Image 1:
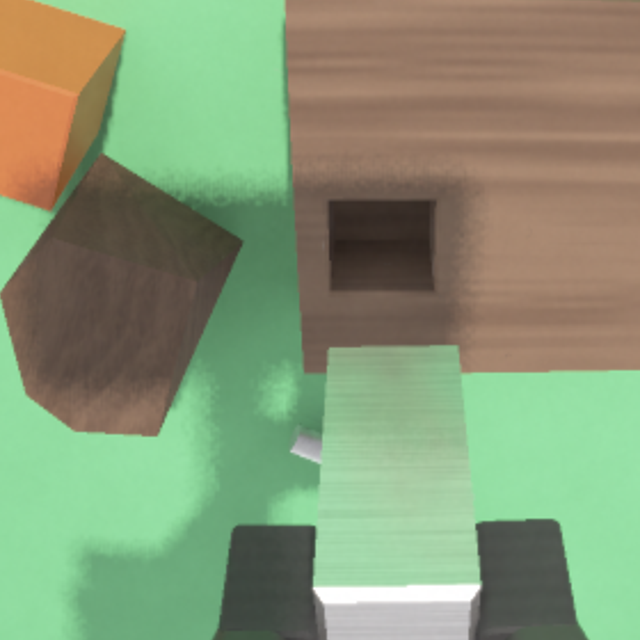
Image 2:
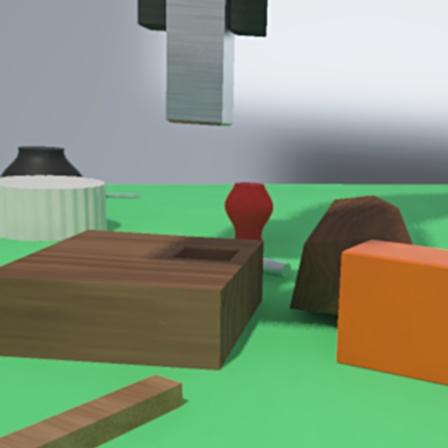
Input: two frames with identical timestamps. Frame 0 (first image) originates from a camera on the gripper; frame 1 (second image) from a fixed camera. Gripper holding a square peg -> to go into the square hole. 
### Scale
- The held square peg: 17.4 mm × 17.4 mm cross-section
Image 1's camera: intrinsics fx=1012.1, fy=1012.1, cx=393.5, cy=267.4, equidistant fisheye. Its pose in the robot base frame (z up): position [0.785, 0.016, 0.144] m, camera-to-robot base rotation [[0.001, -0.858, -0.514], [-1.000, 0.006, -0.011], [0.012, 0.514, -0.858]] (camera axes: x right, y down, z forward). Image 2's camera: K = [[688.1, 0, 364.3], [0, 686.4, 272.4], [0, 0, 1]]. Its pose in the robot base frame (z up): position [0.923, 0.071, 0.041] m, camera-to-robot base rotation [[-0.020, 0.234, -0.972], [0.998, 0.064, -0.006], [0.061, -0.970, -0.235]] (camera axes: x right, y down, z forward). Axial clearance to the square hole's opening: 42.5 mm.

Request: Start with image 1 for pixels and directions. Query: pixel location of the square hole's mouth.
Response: (382, 248)
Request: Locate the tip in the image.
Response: (394, 390)
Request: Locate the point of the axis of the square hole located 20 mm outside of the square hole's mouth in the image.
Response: (382, 311)
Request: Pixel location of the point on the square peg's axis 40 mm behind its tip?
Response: (397, 620)
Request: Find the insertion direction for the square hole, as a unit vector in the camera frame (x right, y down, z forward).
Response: [-0.01, -0.51, 0.86]
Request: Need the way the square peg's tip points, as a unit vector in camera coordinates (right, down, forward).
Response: [-0.01, -0.54, 0.84]
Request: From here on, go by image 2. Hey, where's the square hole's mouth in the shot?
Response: (206, 253)
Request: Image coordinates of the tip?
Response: (200, 124)
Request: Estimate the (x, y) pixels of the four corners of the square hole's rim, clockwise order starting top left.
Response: (170, 257), (185, 245), (239, 249), (227, 260)
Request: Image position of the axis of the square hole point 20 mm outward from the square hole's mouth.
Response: (206, 194)
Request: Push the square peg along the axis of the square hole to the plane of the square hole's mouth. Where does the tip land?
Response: (200, 253)
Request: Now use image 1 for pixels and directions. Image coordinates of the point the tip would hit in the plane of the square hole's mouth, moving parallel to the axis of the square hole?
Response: (391, 241)
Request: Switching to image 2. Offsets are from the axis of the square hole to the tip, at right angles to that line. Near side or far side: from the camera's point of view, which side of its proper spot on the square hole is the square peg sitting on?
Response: Near side
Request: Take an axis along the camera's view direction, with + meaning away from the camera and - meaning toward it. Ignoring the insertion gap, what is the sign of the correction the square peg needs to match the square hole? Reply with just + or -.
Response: +
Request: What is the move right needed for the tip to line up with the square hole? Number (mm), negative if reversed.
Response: 1.9
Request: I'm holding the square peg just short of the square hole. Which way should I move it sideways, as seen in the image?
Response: Right.
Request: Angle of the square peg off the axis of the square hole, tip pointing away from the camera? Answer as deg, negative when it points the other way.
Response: -1.9
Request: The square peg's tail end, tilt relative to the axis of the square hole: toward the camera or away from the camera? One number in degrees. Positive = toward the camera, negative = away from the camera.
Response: -1.9
